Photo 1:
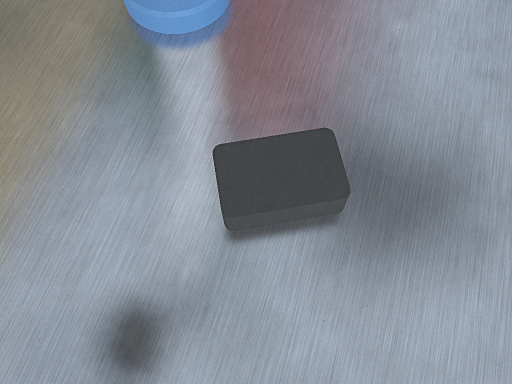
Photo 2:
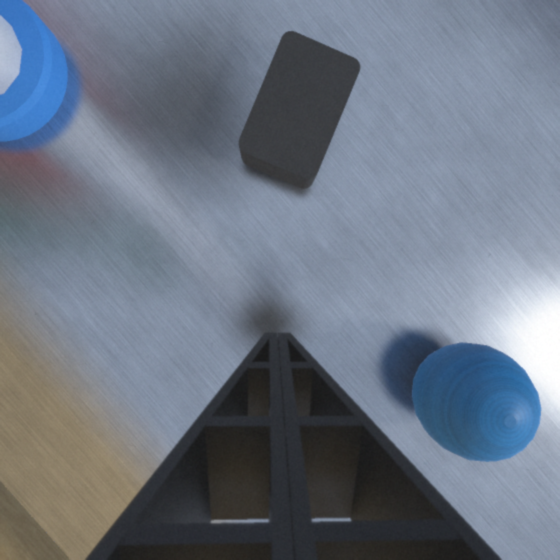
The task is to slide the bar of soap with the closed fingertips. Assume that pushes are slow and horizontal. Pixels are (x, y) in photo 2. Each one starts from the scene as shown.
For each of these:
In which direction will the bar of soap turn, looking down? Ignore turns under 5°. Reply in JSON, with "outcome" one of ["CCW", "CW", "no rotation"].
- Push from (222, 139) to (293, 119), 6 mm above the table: {"outcome": "CCW"}
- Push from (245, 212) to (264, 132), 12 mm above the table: {"outcome": "CW"}
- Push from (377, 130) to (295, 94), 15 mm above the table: {"outcome": "CCW"}
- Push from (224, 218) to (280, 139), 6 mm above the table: {"outcome": "no rotation"}
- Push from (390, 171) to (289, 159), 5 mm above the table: {"outcome": "CW"}
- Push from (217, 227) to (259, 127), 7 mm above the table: {"outcome": "CW"}
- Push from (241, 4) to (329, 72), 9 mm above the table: {"outcome": "CW"}
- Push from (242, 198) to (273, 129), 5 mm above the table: {"outcome": "CW"}
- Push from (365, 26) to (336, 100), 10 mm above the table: {"outcome": "CW"}
